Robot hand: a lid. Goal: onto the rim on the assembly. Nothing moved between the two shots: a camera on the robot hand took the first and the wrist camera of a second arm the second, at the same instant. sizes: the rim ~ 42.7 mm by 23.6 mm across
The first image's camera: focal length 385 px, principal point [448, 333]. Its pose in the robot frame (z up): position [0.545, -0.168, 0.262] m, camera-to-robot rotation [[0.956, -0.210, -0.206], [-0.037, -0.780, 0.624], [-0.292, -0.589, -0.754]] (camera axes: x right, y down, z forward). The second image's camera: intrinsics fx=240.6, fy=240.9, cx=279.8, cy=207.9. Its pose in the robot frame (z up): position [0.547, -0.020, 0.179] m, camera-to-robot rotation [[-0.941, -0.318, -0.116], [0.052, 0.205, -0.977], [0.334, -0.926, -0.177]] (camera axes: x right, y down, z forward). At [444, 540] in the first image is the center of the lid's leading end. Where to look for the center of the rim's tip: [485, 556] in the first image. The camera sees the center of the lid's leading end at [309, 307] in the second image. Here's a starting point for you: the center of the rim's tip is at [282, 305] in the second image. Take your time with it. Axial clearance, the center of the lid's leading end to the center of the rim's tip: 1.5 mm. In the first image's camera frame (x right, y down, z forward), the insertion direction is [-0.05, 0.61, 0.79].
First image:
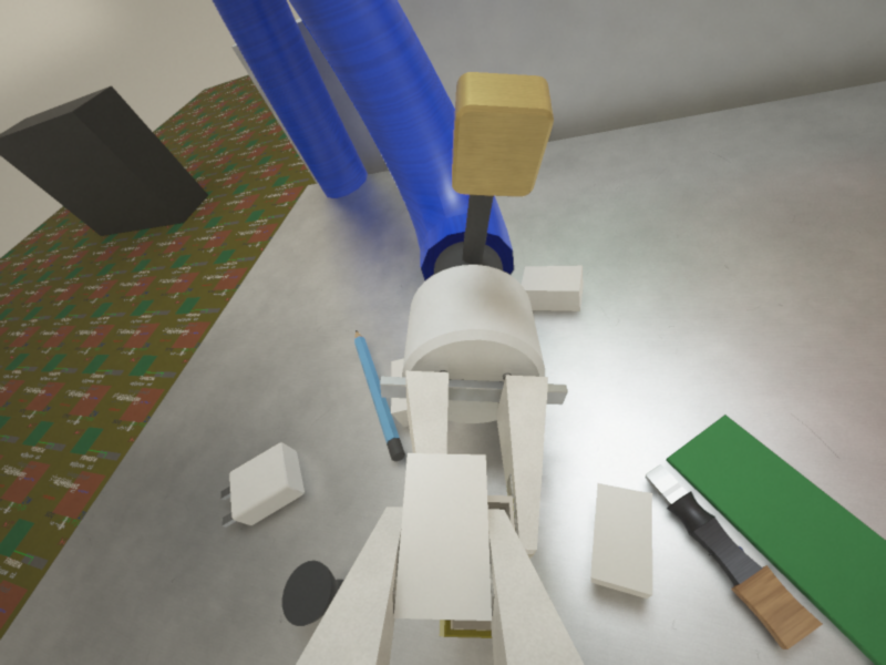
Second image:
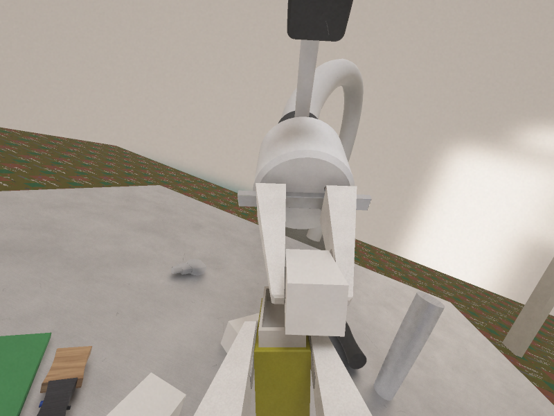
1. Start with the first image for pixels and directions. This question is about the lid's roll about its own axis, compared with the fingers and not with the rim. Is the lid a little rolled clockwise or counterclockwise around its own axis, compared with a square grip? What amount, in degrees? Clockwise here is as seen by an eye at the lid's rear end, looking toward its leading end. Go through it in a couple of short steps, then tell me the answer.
Across its leading end, its midline runs from [407, 539] to [481, 541]
Square in the fingers, that would run from [407, 539] to [481, 541]
So it's rolled about 0°
Answer: 0°
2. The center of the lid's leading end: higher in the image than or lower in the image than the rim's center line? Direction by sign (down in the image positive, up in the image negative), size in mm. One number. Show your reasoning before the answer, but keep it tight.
Leading end at [444, 540], rim at [485, 556]
Gap along the axis ≈ 1.5 mm
Pushed straight on, it lands at [444, 540]
Its miss has a component of 14.9 px up in the image
Scale that way ≈ 3.07 px/mm
Offset = 14.9 / 3.07 = 4.9 mm
Answer: -4.9
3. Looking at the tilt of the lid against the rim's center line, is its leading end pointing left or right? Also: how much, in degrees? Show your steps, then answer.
Leading end at [444, 540]
20 mm back along its center line: [444, 530]
If it were straight, that would be at [447, 528]
The difference has a component of 2.4 px left
At about 3.05 px/mm, that's 2.4 / 3.05 = 0.8 mm
Its rear end leans asin(0.8 / 20) = 2° that way, so its leading end points right
Answer: 2° right
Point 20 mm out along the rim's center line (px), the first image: [493, 546]
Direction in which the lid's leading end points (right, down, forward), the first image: [-0.01, 0.59, 0.81]
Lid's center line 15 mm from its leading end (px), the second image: [310, 282]
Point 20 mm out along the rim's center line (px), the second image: [282, 272]
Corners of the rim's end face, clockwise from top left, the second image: [264, 286], [299, 286], [306, 330], [258, 330]
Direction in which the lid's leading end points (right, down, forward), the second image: [-0.03, 0.99, 0.16]
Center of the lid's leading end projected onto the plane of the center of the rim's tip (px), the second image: [309, 309]
